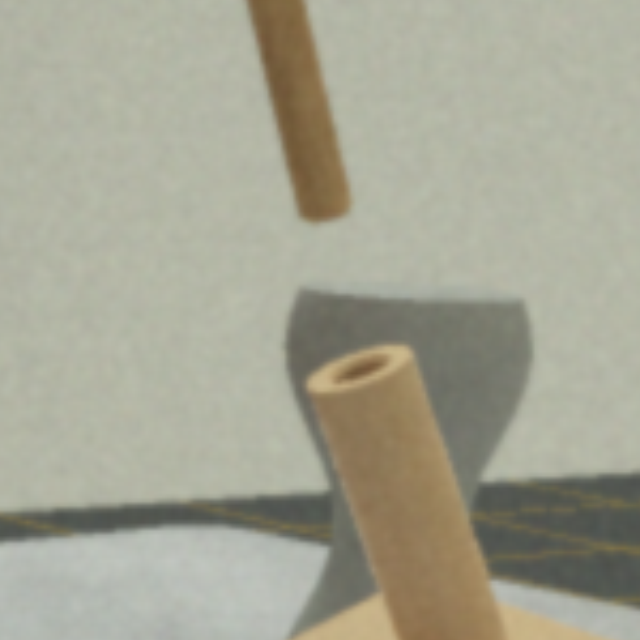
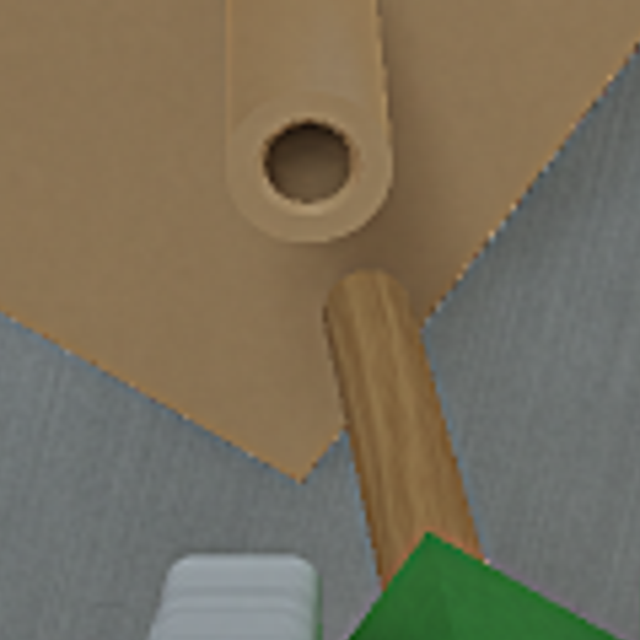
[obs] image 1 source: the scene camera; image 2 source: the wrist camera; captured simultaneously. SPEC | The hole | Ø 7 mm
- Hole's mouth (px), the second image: (308, 167)
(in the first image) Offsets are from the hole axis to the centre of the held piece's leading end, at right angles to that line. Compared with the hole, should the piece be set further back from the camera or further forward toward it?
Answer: Further back
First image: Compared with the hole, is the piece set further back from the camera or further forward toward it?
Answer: Further forward
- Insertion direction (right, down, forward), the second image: [-0.03, -0.37, 0.93]
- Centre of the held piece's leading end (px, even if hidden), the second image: (366, 307)
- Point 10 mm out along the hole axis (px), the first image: (332, 292)
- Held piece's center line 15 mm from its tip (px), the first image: (297, 93)
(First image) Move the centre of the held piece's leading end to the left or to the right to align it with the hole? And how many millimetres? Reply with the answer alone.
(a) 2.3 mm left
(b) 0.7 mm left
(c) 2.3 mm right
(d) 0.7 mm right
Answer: a
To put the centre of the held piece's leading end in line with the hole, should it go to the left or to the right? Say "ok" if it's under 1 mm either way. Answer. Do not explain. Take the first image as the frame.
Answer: Left
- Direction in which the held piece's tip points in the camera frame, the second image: [-0.10, -0.30, 0.95]
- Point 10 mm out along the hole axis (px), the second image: (311, 225)
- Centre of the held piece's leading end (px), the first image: (327, 217)
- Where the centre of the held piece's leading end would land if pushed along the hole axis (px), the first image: (380, 370)
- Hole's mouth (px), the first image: (359, 368)
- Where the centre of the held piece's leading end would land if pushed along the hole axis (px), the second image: (357, 188)
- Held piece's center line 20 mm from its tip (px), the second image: (396, 429)
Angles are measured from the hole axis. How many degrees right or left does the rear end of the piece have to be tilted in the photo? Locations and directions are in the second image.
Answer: 4° left.
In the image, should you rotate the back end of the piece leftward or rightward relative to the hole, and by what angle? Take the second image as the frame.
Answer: Leftward, 4°
